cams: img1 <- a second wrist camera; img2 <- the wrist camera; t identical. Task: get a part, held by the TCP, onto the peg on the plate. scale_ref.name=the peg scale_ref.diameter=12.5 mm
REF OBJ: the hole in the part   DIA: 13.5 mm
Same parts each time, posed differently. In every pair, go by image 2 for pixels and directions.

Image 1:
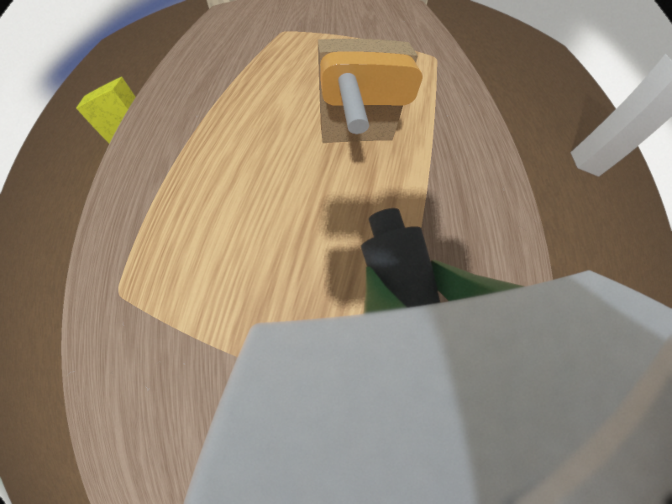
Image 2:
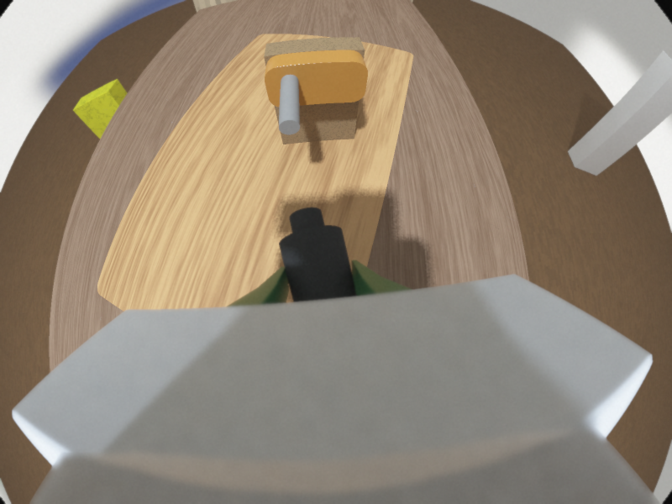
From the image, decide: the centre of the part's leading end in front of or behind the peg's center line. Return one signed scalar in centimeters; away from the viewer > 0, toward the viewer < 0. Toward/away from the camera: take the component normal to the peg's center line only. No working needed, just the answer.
0.8
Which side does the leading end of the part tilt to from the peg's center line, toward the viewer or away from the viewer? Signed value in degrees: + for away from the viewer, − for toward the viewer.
-3.3
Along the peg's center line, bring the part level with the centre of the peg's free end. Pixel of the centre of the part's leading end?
(301, 135)

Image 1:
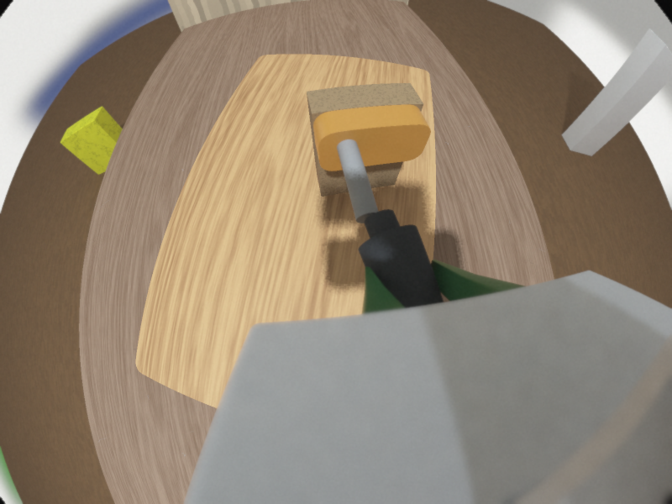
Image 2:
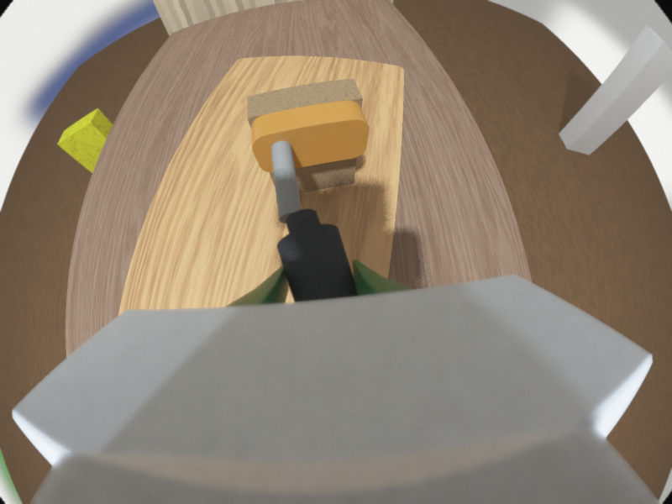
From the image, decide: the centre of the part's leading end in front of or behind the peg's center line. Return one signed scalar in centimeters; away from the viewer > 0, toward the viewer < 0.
-0.2
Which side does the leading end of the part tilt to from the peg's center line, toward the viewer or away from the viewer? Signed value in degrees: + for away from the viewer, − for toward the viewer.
0.5
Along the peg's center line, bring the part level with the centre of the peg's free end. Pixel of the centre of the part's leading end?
(300, 215)

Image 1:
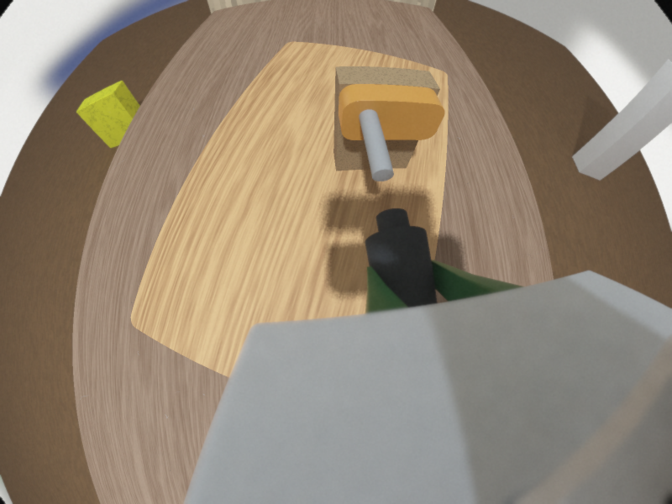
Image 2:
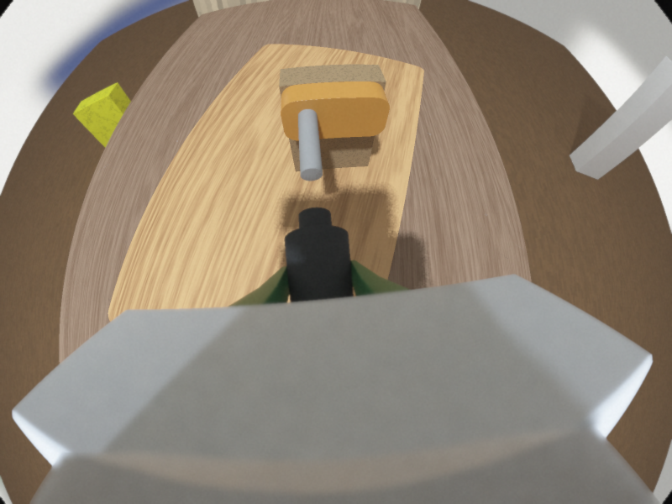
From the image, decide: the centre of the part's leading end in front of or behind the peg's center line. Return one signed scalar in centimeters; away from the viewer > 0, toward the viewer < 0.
0.0
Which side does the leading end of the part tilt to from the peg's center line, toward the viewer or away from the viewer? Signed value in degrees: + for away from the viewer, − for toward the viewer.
0.0
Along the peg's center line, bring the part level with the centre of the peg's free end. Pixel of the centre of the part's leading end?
(311, 174)
